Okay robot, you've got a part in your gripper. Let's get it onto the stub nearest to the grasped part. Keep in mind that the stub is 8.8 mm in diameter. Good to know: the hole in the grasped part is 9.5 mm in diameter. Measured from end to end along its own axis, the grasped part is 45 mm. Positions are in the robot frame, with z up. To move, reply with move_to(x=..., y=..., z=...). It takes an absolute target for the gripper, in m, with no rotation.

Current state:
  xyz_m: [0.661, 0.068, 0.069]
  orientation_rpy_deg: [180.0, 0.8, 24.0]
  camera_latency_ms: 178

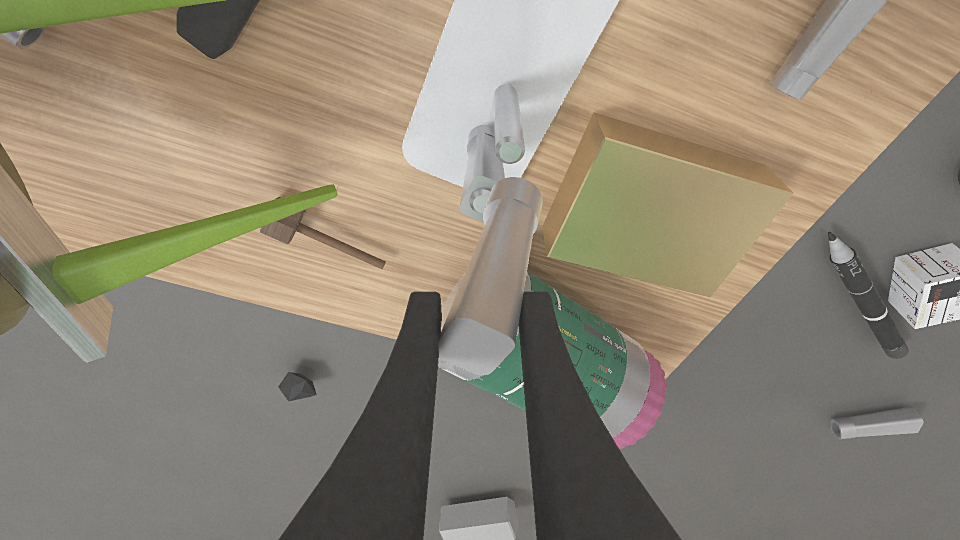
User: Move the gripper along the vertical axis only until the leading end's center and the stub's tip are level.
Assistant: move_to(x=0.661, y=0.068, z=0.040)

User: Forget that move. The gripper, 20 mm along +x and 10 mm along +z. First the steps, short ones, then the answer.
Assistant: Now at [0.661, 0.068, 0.069]
Move by [0.020, 0.000, 0.010]
x: 0.661 + 0.020 = 0.681
y: 0.068 + 0.000 = 0.068
z: 0.069 + 0.010 = 0.079
Final answer: move_to(x=0.681, y=0.068, z=0.079)
